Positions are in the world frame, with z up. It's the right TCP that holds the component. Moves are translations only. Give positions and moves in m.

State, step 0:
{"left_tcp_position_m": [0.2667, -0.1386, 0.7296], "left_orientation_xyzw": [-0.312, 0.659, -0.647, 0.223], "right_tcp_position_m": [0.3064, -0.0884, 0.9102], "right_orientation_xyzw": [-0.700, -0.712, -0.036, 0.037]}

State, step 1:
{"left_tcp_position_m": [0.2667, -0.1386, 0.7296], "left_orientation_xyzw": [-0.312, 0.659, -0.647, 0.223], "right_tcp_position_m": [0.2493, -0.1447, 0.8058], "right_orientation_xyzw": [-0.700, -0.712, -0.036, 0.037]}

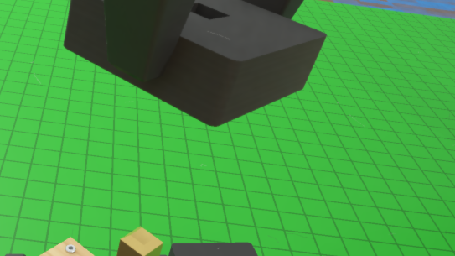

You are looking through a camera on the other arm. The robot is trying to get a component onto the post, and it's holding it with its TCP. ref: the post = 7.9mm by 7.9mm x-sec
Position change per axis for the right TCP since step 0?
[-0.0571, -0.0563, -0.1044]

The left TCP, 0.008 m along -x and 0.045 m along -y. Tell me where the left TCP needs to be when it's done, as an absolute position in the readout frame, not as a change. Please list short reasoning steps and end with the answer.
Now at [0.2667, -0.1386, 0.7296]
Move by [-0.0080, -0.0450, 0.0000]
x: 0.2667 - 0.0080 = 0.2587
y: -0.1386 - 0.0450 = -0.1836
z: 0.7296 + 0.0000 = 0.7296
=> [0.2587, -0.1836, 0.7296]
